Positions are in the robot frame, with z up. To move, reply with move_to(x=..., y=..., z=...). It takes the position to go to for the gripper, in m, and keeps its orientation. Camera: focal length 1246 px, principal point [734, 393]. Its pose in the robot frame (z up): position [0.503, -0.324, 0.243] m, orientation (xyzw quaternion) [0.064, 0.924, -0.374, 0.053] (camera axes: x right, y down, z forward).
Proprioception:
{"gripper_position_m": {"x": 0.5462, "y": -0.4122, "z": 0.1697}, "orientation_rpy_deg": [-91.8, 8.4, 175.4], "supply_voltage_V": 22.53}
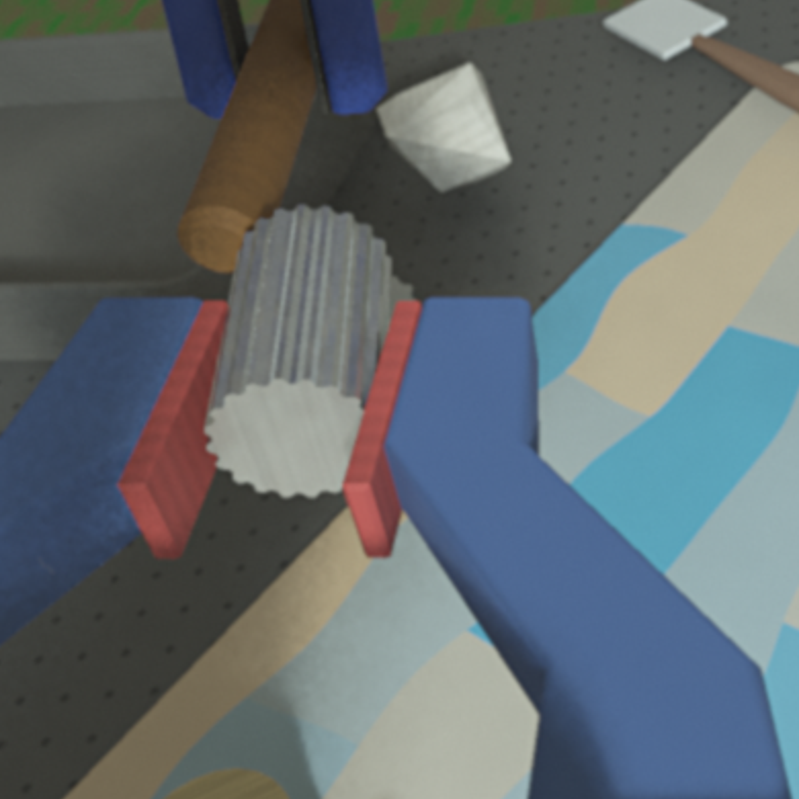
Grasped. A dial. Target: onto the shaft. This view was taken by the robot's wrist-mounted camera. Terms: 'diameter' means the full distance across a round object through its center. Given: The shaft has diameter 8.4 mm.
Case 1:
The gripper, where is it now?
{"x": 0.5462, "y": -0.4122, "z": 0.1697}
